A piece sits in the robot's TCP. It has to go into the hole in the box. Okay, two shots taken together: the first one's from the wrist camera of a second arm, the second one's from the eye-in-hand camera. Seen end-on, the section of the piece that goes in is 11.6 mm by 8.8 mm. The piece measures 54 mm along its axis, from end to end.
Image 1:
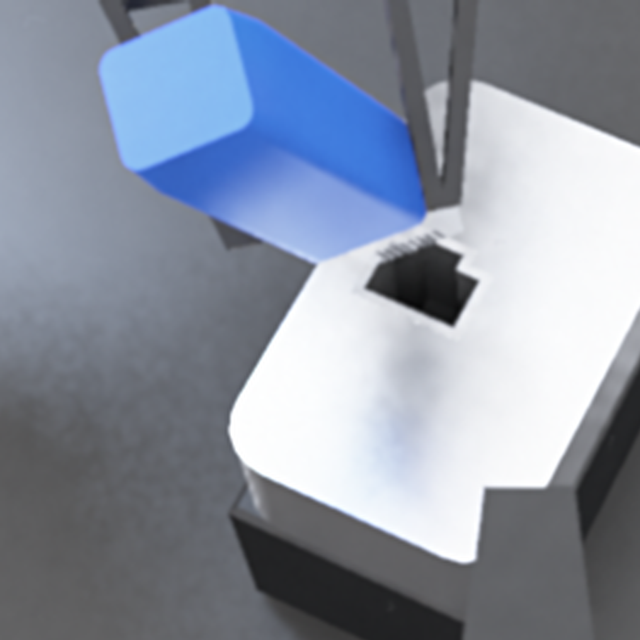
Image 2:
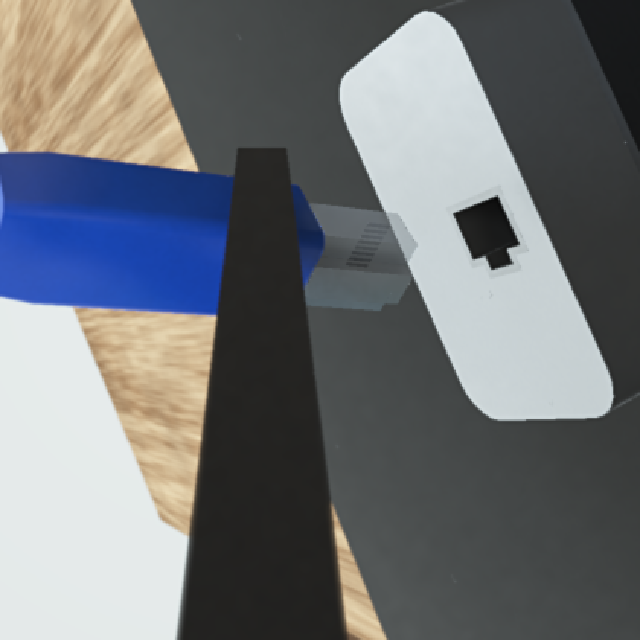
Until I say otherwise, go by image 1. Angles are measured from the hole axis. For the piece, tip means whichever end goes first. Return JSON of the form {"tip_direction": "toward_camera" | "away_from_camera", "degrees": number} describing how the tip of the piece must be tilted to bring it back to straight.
{"tip_direction": "toward_camera", "degrees": 17}

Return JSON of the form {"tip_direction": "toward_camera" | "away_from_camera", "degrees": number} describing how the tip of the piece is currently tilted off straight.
{"tip_direction": "away_from_camera", "degrees": 17}

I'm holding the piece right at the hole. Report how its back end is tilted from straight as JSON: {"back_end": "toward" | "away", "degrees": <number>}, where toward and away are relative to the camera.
{"back_end": "toward", "degrees": 17}

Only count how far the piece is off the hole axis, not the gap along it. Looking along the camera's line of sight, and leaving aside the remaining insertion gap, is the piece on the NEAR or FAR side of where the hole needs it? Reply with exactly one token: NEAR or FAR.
NEAR

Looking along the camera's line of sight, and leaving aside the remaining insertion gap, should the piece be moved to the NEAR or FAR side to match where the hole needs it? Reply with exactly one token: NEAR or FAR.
FAR

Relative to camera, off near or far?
Near

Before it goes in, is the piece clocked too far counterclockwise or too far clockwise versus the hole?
counterclockwise

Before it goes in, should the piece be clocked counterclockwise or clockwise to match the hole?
clockwise

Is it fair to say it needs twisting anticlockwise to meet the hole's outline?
No

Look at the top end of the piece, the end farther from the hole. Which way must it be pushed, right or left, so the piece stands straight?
Right

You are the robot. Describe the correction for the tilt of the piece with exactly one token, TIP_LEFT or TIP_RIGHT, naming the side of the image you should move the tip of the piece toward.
TIP_LEFT
